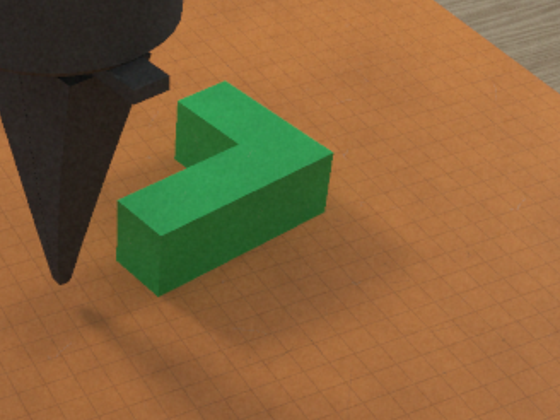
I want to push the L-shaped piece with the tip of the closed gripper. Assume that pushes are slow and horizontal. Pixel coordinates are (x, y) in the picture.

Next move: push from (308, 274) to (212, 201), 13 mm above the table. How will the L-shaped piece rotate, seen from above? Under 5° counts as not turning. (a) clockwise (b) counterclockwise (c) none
a
